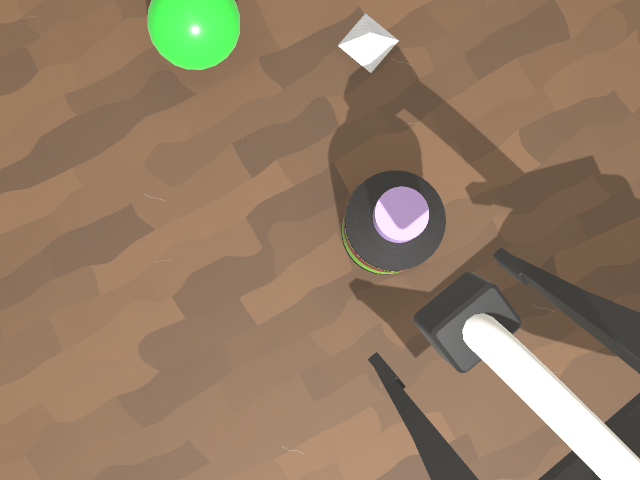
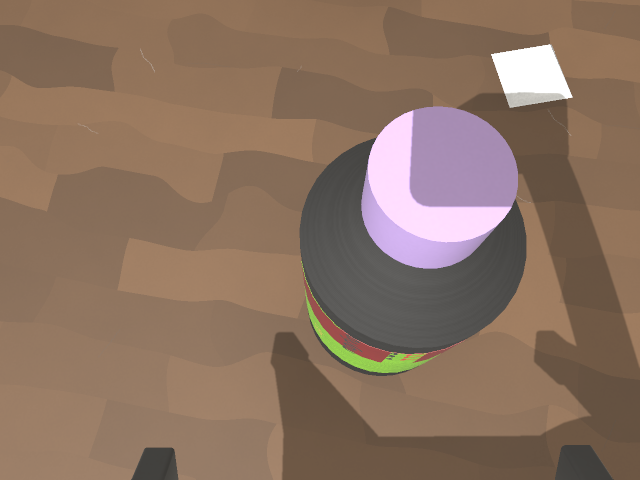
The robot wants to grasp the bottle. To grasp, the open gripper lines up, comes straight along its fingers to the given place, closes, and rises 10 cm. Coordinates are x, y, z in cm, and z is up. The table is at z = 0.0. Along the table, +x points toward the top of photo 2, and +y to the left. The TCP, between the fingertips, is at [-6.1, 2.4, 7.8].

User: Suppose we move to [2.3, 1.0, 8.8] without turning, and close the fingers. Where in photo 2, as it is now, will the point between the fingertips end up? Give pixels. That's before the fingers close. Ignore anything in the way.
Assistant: [415, 108]

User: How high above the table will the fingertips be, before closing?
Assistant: 8.8 cm

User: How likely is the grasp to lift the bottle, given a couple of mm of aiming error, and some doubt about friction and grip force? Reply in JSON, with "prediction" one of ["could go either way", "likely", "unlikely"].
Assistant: {"prediction": "likely"}
